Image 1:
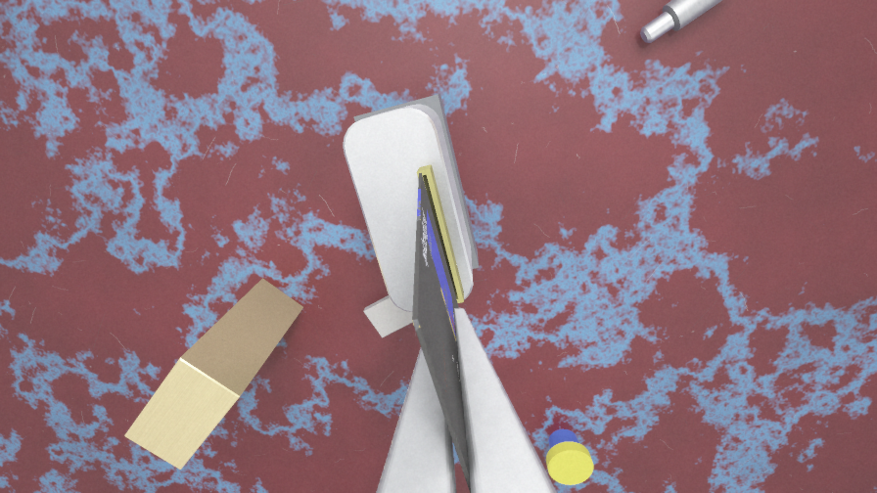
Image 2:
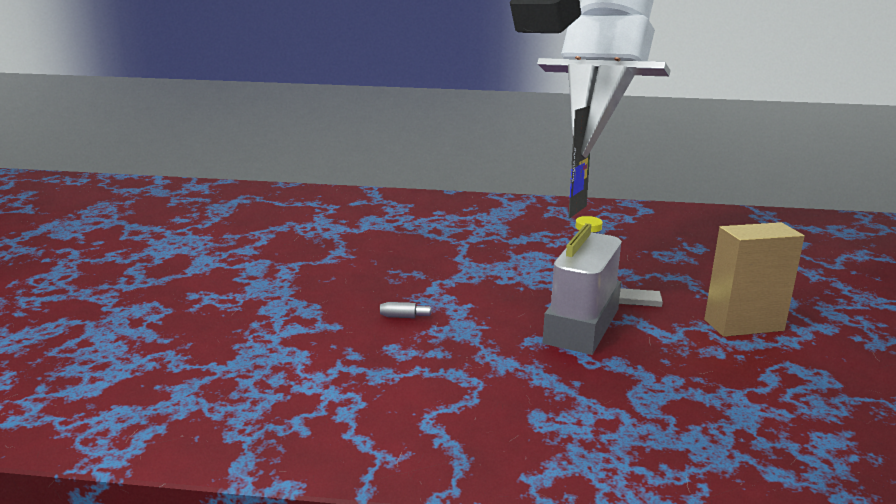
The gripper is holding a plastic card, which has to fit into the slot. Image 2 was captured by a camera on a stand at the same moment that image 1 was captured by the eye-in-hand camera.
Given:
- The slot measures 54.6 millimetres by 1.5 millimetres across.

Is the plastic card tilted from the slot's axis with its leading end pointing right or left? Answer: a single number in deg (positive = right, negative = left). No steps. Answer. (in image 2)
1

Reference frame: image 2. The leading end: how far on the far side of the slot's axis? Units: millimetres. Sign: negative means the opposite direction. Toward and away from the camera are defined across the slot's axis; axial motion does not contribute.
-4.8

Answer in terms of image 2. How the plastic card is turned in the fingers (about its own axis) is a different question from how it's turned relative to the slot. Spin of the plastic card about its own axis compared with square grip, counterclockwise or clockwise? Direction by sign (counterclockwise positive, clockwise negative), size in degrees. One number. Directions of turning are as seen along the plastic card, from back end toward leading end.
10

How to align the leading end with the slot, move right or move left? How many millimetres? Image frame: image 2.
Right, 3.0 mm

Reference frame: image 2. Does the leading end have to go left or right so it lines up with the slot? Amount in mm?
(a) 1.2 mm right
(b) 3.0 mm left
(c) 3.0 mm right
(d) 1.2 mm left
c

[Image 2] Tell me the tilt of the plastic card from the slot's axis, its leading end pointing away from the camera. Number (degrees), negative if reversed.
-7

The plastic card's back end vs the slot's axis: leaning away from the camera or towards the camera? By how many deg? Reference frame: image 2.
Away, 7°

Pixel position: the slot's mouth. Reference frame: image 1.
[441, 240]

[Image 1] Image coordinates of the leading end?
[440, 244]

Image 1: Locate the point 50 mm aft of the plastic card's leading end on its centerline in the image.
[446, 325]

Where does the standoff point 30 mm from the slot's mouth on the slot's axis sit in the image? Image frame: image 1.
[437, 268]

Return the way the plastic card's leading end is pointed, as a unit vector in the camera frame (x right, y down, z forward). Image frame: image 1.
[-0.02, -0.42, 0.91]

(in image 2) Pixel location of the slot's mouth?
[579, 234]

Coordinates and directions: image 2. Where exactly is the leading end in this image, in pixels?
[577, 212]

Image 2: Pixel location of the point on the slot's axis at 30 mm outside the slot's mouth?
[582, 200]

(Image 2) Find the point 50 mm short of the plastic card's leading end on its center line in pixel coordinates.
[581, 152]

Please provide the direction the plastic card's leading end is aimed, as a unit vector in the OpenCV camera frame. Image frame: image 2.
[-0.01, 0.96, 0.27]

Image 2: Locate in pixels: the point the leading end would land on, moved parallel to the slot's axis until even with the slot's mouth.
[575, 236]

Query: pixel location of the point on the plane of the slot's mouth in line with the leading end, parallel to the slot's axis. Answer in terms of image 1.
[442, 226]

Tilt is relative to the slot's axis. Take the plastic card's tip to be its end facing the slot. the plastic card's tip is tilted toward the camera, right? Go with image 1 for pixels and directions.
yes
